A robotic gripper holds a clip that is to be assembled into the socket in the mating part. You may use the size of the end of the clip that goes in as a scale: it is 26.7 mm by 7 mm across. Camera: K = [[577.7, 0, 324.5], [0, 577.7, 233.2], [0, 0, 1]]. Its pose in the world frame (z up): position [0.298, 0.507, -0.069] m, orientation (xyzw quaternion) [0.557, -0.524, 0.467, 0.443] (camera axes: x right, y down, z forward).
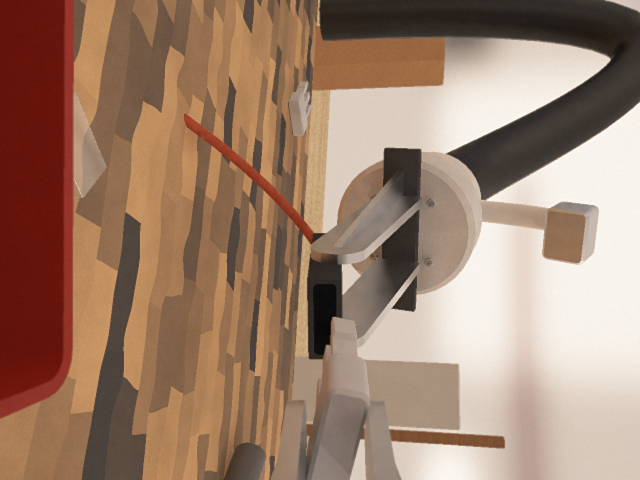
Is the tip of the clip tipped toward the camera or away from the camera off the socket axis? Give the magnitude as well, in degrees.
0°
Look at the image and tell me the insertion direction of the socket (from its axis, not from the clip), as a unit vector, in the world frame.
[0.33, -0.93, -0.15]
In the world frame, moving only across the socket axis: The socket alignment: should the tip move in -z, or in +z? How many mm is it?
-z, 4 mm
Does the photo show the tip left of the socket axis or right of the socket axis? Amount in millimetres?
right, 4 mm
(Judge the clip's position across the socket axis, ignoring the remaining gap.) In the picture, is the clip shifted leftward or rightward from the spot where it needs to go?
It's shifted rightward.
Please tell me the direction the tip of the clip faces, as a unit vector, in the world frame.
[0.33, -0.93, -0.15]
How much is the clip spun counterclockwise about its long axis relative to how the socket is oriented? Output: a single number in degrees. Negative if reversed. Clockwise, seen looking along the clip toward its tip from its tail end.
-12
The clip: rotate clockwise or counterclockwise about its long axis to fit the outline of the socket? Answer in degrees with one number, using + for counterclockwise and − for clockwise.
12
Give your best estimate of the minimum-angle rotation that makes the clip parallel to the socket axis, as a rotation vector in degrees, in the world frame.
[0, 0, 0]
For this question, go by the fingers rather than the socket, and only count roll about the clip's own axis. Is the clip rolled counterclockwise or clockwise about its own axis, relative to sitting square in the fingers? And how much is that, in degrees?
clockwise, 12°
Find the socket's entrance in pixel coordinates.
(325, 320)
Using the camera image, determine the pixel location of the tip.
(335, 353)
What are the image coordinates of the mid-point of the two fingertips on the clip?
(335, 423)
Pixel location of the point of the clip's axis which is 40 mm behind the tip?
(336, 431)
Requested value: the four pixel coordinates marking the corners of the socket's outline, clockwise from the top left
(312, 284), (336, 283), (336, 354), (314, 354)
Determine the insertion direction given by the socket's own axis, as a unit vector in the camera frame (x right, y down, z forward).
[0.01, -0.27, 0.96]
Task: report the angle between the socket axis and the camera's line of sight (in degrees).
24°
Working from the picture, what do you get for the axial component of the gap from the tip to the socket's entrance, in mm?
33 mm
